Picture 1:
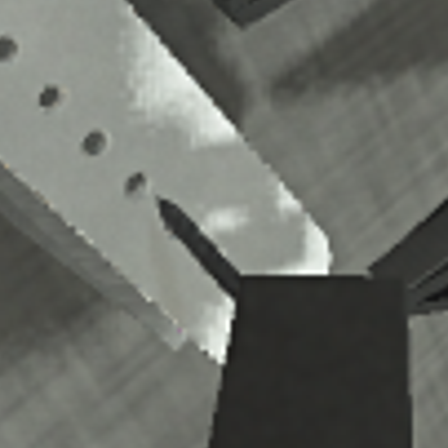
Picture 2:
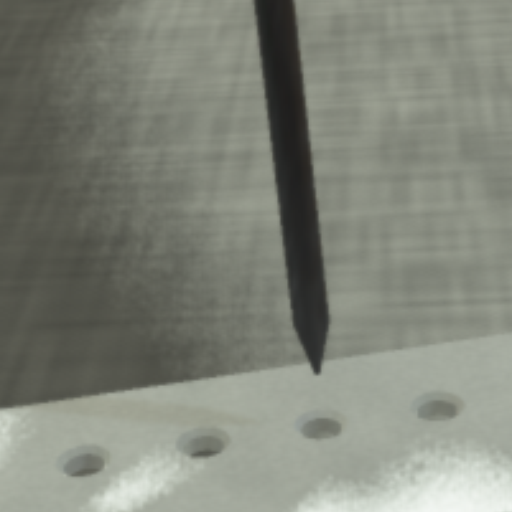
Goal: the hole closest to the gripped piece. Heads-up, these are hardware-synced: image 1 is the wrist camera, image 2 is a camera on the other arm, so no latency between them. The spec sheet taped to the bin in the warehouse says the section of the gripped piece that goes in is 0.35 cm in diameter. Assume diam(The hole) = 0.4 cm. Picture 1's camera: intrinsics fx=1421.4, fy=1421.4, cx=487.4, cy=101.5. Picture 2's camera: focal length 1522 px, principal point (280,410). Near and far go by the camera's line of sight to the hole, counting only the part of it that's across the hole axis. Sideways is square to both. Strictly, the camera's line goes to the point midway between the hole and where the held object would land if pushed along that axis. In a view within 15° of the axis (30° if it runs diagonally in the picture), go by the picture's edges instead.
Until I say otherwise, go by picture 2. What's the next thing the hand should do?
Tilt the gripped piece's tail end 2° to the right and 9° nearer to the camera, pivoting on its tip. Then guide it straight in.
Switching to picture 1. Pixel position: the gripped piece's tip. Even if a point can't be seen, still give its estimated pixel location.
(157,198)
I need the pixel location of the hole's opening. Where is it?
(138,186)
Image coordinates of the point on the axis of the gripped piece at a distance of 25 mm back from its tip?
(228,278)
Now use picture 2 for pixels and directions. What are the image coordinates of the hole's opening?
(321,423)
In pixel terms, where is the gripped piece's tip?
(317,373)
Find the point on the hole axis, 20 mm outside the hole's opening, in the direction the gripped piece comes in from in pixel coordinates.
(306,238)
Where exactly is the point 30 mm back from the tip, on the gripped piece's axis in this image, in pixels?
(280,56)
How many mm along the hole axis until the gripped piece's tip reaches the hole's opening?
5.8 mm
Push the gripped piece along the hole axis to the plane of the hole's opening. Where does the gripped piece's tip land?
(321,424)
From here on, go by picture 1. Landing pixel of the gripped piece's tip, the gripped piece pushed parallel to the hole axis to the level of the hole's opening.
(138,185)
